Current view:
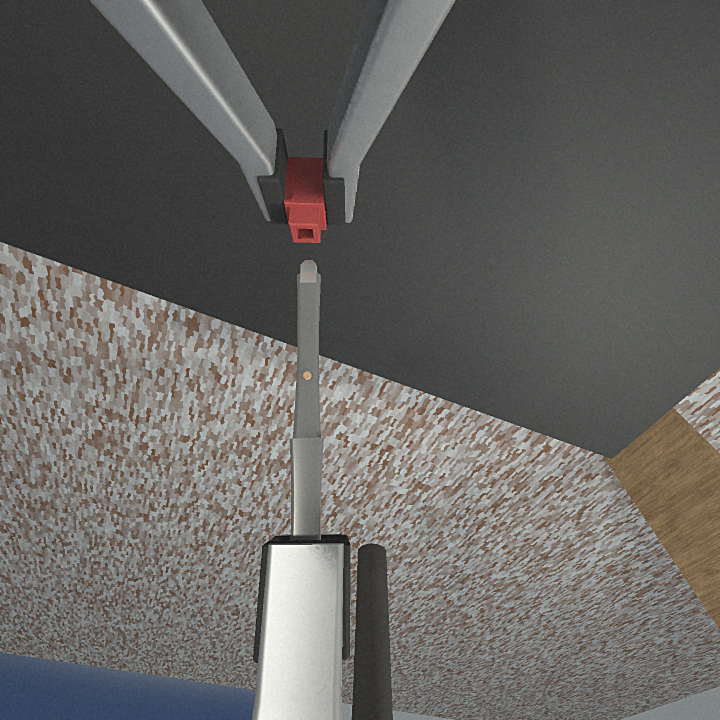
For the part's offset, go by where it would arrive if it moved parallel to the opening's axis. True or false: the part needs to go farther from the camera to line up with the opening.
False
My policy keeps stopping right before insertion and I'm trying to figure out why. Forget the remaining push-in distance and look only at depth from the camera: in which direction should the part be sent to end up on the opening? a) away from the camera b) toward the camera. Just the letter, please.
b
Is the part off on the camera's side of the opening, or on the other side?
the other side
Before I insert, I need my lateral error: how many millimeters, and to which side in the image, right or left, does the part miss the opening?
1.7 mm, right
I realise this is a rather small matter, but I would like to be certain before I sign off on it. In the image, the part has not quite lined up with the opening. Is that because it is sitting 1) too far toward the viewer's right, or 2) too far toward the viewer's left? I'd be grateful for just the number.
1
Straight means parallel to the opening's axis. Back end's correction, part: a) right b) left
b
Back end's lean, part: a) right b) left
a
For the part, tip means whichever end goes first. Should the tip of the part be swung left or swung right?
It should be swung right.
